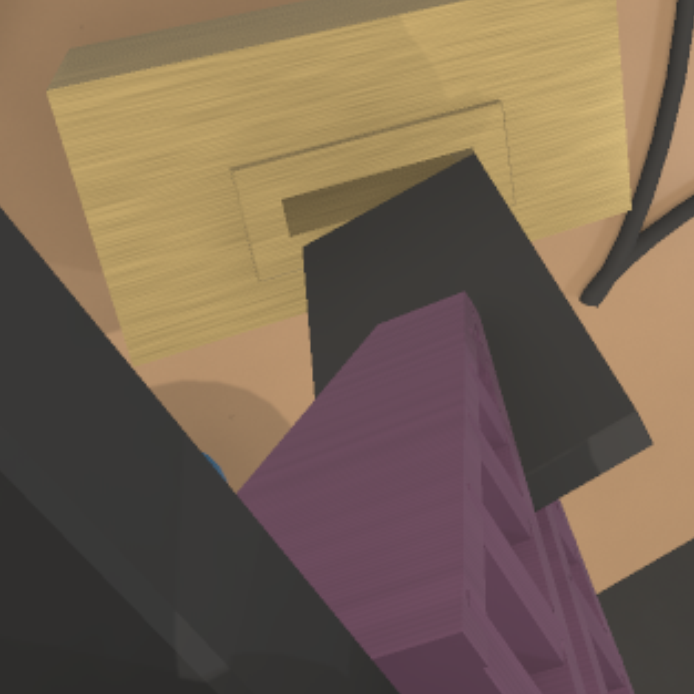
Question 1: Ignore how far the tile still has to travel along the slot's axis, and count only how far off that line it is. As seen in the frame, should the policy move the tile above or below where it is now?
Above
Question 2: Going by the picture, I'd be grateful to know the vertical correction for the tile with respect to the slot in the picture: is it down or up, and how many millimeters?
Up, 0.6 mm
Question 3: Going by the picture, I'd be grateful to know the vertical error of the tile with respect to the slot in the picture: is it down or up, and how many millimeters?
Down, 0.6 mm
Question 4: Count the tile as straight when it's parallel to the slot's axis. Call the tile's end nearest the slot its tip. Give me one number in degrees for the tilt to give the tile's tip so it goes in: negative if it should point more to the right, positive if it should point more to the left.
+7°
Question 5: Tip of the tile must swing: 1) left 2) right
1
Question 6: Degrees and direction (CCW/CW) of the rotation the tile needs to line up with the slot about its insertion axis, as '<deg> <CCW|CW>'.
18 CW
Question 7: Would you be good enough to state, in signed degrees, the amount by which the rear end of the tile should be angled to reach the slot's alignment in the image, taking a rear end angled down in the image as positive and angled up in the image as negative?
-3°
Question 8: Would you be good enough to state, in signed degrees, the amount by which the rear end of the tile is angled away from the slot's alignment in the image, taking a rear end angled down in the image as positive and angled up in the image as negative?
+3°
